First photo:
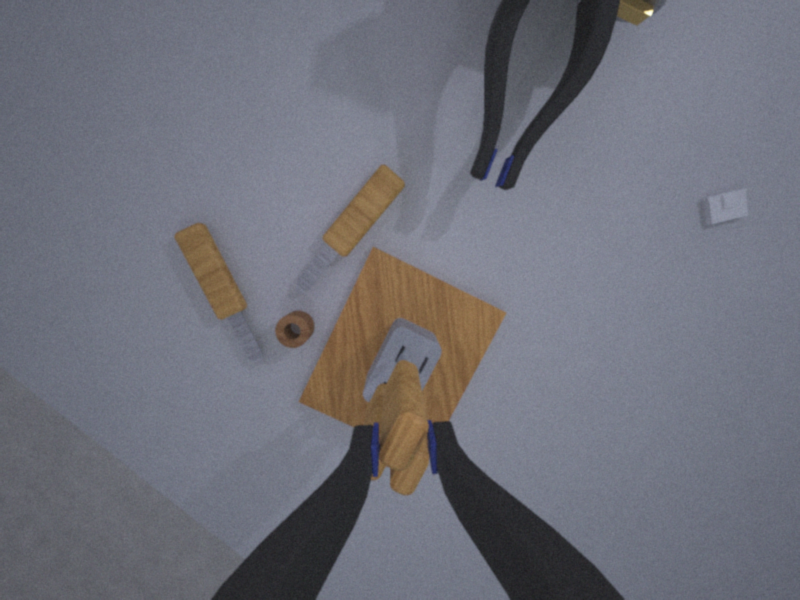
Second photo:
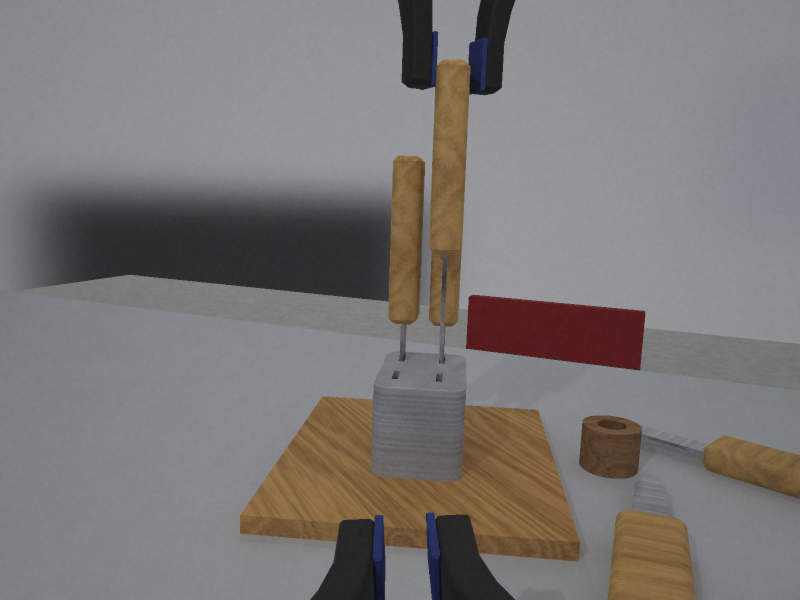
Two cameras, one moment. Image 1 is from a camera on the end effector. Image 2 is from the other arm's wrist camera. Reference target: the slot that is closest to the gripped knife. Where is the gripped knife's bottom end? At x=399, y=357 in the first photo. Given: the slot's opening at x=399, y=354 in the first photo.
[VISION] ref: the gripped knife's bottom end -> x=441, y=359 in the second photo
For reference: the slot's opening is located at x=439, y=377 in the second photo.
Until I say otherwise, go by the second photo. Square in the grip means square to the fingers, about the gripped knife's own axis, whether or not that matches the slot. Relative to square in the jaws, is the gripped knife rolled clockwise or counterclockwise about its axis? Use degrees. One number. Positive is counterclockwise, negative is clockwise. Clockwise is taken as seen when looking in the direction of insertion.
-29
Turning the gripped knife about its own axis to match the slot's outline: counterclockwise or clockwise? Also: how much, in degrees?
0 degrees
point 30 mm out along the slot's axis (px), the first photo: x=400, y=368
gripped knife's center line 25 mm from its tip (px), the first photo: x=400, y=369
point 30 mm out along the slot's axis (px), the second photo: x=442, y=303
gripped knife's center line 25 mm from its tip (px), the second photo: x=443, y=297
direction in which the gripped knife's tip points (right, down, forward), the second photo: [-0.03, 0.99, 0.17]
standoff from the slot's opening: 7.5 mm
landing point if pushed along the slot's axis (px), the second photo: x=440, y=377
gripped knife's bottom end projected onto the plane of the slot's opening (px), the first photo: x=399, y=354
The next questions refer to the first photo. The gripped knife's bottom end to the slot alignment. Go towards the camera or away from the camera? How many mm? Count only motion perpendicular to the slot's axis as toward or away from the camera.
0.0 mm
